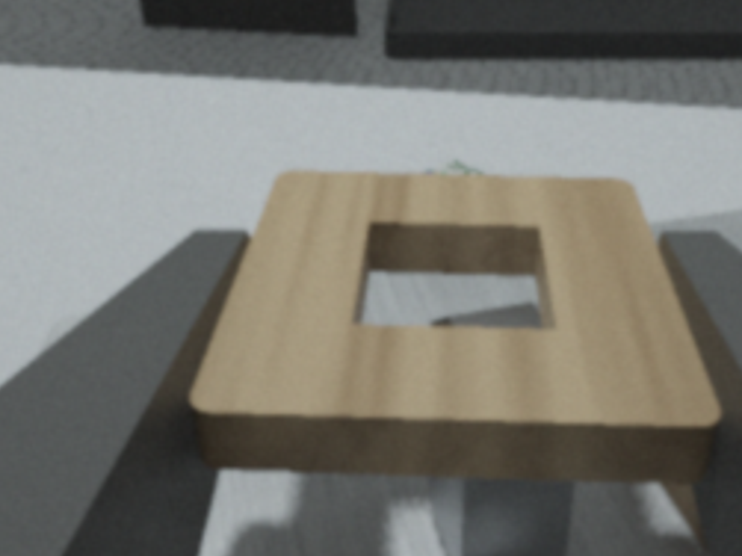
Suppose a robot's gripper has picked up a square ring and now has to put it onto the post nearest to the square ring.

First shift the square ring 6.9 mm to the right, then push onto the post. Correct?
No. Turn the square ring 17 deg anticlockwise, as seen from its top. Then make that move, and push it straight on.
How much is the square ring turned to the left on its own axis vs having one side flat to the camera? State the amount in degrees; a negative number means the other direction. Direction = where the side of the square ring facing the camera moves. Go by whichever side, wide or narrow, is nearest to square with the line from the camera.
-1
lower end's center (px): (452, 324)
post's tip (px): (506, 335)
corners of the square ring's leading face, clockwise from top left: (282, 217), (623, 225), (711, 487), (194, 471)
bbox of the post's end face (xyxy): [448, 301, 567, 372]
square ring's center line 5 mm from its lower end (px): (453, 291)
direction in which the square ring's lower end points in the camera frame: [-0.01, 0.86, 0.50]
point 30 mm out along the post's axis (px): (518, 115)
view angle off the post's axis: 52 deg
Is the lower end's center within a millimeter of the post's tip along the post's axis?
yes
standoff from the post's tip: 0.7 mm
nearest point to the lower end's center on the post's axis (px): (506, 330)
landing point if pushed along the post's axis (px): (452, 328)
